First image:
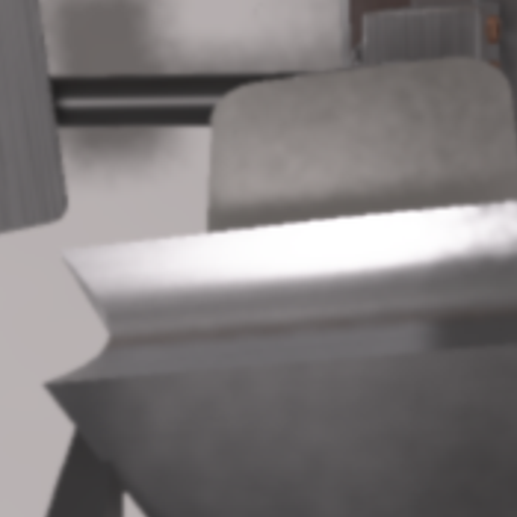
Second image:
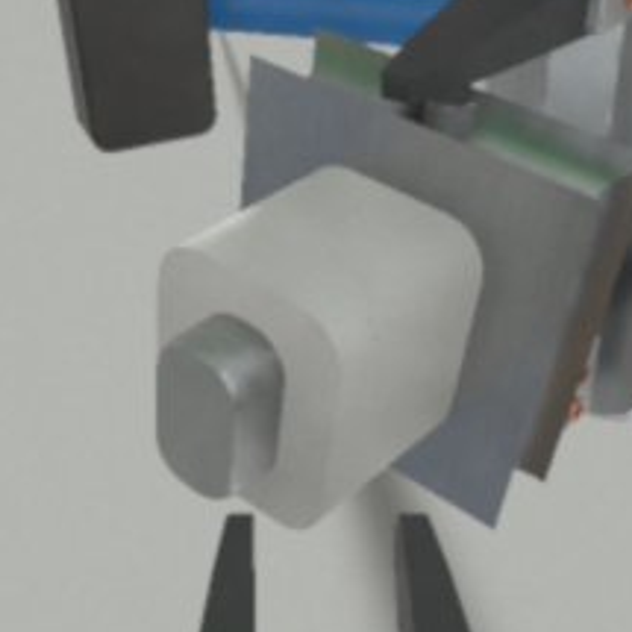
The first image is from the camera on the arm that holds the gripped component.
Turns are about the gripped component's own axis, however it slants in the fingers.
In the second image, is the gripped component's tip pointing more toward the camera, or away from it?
toward
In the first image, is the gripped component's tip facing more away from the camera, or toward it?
away
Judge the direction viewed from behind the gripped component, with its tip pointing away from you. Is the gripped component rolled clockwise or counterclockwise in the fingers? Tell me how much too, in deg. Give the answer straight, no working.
9° counterclockwise
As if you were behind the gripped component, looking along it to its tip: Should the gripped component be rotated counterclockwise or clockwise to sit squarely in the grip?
clockwise
